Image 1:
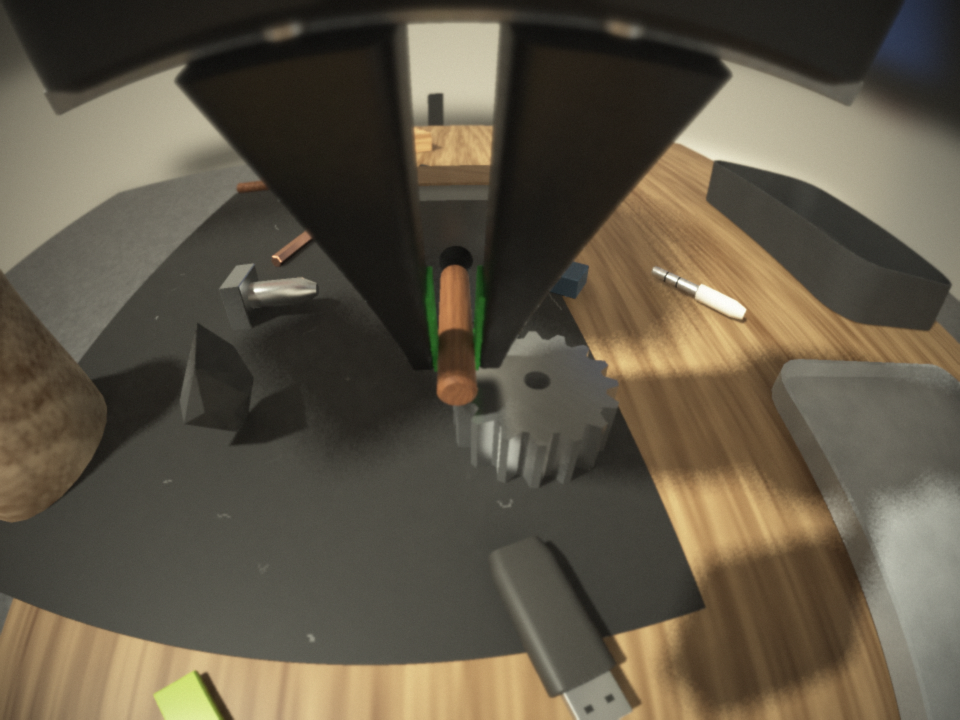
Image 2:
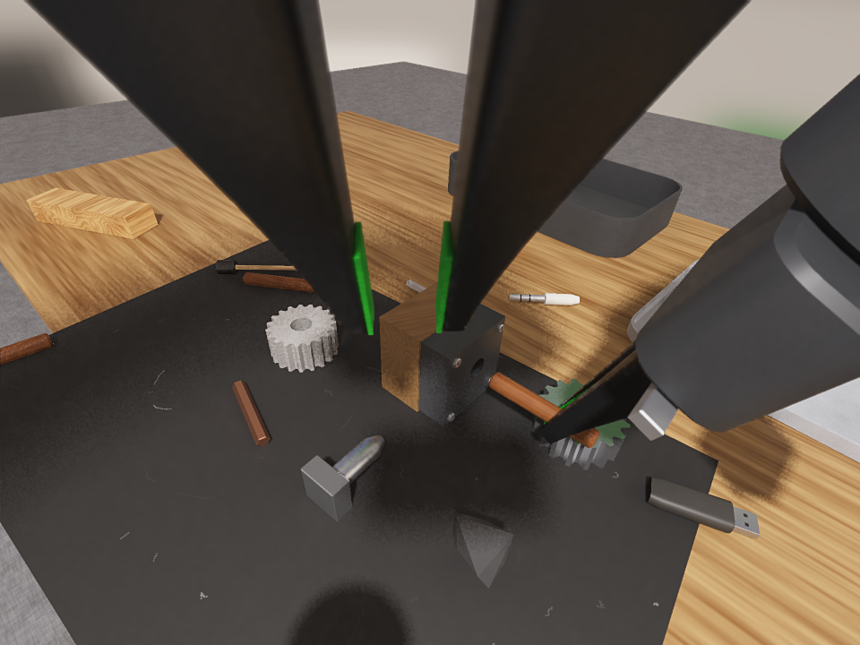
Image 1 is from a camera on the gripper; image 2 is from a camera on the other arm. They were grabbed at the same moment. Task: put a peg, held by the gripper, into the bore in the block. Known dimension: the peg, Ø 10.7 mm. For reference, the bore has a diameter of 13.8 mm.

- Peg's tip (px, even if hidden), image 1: (454, 276)
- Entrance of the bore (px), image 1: (455, 261)
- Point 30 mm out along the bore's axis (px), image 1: (456, 298)
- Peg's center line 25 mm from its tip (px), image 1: (455, 311)
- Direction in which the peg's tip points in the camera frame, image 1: [-0.06, -0.63, 0.78]
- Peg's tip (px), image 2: (493, 379)
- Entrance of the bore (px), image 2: (477, 368)
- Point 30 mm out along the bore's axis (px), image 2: (519, 393)
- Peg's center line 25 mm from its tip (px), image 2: (529, 400)
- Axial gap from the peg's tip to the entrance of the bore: 12.2 mm
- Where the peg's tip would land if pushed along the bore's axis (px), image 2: (476, 369)
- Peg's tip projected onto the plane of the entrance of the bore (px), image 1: (454, 262)
